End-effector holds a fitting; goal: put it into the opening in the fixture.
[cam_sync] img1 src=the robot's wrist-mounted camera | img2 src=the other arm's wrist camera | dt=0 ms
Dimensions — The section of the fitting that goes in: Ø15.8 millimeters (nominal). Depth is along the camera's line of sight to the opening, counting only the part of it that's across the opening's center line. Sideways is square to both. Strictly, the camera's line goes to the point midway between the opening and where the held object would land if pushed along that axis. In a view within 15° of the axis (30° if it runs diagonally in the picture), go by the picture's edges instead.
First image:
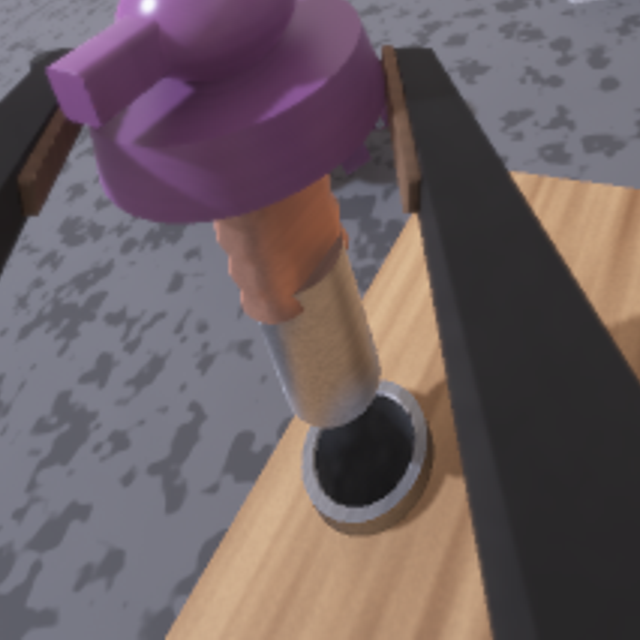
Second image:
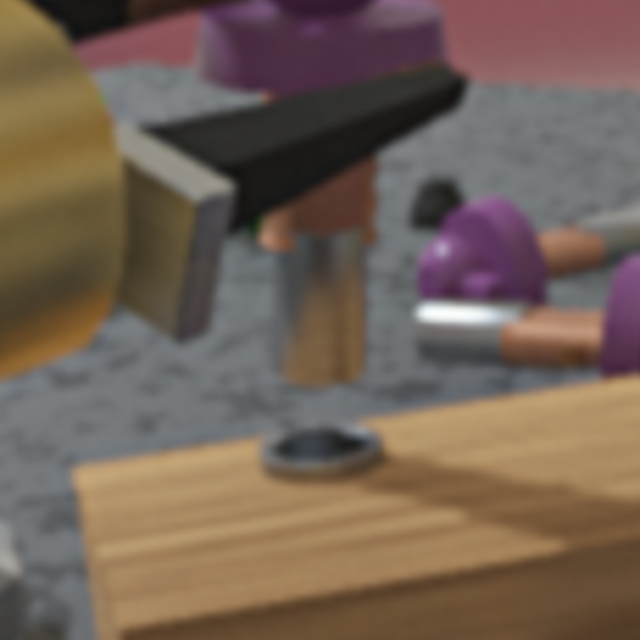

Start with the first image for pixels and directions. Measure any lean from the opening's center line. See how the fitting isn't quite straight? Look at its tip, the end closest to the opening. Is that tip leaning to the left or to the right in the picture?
Left

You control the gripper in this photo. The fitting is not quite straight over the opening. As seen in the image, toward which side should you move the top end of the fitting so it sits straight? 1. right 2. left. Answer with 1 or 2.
2

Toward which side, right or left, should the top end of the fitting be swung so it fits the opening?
left

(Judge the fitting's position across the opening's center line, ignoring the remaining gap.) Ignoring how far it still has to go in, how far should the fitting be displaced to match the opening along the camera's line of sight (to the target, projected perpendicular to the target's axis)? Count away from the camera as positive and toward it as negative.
-2 mm
